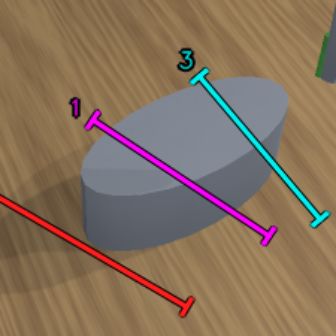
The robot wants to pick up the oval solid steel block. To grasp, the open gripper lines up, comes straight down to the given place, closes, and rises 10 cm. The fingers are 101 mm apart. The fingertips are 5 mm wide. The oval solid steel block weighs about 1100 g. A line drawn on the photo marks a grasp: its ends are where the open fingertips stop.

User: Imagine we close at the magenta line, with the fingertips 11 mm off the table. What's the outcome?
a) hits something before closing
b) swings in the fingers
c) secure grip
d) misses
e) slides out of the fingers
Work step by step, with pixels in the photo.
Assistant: Open fingertips: [92, 119] and [268, 236]
Way in: clear.
The fingers overlap it by 26 mm from their tips.
Width at the pads: 48 mm
Once gripped, the pads press on it about 10° from head-on.
Weight: about 1100 g
Center of mass: [185, 161], 4 mm horizontally from the middle of where it's gripped
The pads can hold that.
Answer: c
